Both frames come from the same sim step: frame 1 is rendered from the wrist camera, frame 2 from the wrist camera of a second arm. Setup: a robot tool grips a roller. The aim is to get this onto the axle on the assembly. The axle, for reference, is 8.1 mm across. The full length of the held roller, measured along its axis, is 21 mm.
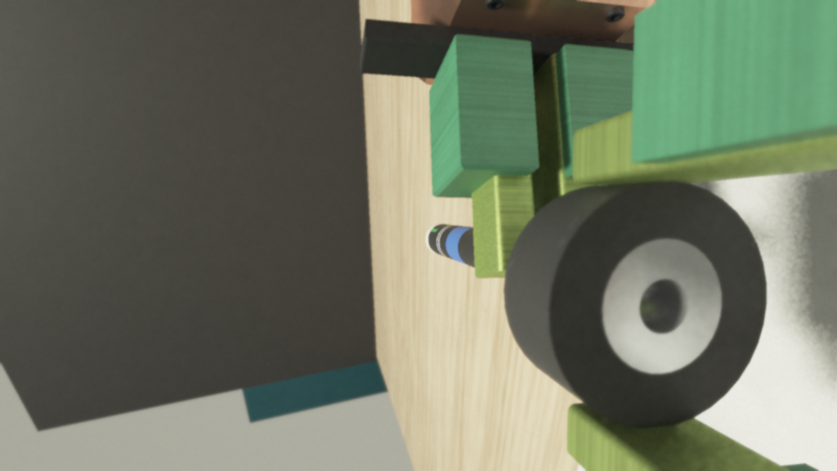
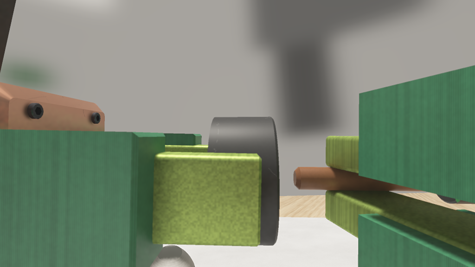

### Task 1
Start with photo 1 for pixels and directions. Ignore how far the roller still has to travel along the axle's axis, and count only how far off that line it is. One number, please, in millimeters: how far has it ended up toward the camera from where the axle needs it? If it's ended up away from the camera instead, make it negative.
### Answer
-1.3 mm

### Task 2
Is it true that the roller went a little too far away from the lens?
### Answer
Yes

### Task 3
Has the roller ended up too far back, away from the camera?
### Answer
Yes

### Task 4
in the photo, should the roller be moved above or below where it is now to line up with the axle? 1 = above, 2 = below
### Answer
1

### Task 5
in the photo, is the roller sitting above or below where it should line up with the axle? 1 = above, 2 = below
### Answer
2
